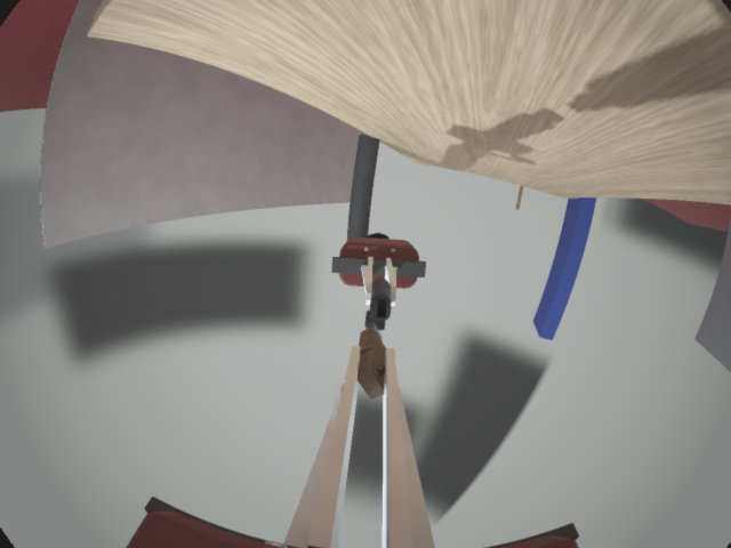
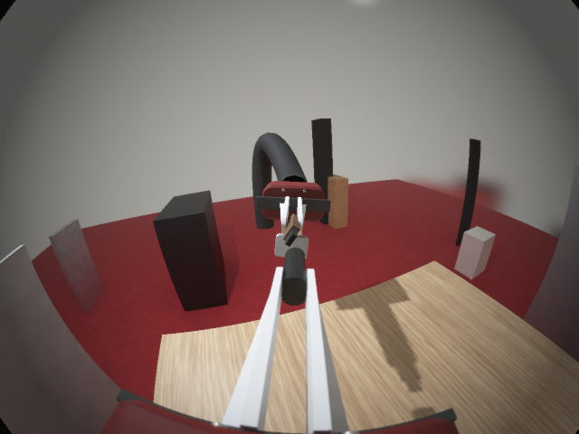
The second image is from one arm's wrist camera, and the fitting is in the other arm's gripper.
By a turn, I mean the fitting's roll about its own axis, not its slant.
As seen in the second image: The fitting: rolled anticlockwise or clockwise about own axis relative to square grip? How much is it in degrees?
31 degrees clockwise
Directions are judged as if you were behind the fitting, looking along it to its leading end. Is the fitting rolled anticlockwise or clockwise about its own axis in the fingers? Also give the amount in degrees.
31 degrees anticlockwise
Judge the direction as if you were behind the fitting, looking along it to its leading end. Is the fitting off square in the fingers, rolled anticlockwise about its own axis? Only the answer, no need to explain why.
yes
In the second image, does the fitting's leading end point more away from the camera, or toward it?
toward
